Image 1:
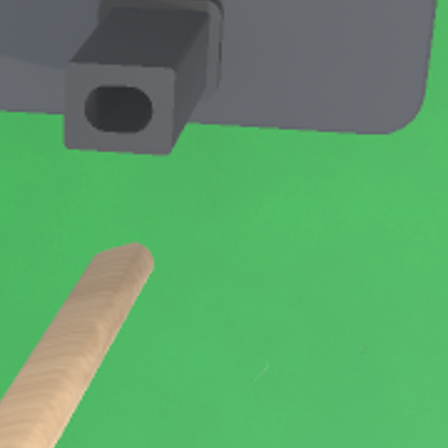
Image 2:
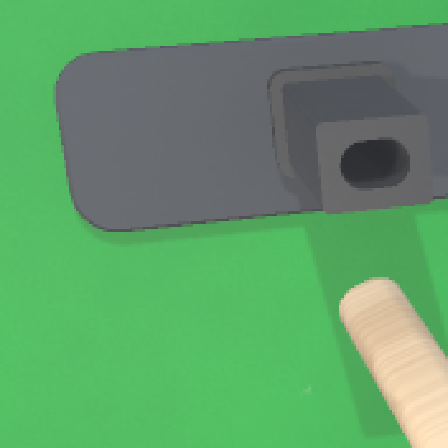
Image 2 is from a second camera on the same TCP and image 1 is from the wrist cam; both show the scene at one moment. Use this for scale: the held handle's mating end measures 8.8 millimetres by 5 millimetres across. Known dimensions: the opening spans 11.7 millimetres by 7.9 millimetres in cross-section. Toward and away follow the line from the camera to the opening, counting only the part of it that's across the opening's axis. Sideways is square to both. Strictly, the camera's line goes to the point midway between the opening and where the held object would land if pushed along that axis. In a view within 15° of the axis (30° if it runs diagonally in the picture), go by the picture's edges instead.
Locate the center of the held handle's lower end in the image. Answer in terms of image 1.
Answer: (127, 255)

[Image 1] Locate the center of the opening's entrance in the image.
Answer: (118, 109)

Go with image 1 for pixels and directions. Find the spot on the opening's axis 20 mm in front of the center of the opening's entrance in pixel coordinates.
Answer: (92, 147)

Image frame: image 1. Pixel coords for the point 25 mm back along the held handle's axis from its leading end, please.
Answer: (87, 322)

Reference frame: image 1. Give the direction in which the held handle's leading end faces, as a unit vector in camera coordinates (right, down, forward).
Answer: [0.29, -0.48, 0.83]

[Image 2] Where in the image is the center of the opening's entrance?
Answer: (375, 164)

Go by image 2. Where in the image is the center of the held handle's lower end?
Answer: (364, 294)

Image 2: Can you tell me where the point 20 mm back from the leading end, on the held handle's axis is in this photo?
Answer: (396, 346)

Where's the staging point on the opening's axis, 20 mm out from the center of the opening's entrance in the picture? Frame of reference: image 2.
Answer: (400, 192)

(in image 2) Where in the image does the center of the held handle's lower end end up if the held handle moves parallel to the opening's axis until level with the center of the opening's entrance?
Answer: (286, 181)

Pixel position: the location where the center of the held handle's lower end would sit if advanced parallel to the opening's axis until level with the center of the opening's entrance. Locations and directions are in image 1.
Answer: (206, 107)

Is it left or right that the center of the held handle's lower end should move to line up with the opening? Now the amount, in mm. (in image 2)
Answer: 15 mm right

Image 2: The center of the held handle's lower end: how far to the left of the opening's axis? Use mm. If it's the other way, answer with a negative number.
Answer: 15

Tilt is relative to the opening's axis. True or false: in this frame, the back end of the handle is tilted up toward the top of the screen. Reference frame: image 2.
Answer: False

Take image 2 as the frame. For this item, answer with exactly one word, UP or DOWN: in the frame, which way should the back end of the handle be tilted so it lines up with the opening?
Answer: UP

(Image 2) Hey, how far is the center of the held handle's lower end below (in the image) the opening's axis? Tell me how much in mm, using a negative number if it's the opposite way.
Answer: 2

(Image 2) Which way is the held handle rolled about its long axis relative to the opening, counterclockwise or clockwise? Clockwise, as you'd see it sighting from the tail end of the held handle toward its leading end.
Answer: Counterclockwise

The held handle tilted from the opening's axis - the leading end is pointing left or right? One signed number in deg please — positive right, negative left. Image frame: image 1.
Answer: 1

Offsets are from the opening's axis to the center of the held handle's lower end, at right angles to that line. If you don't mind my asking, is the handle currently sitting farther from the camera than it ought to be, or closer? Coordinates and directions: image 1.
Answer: closer

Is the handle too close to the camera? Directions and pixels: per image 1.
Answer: Yes.
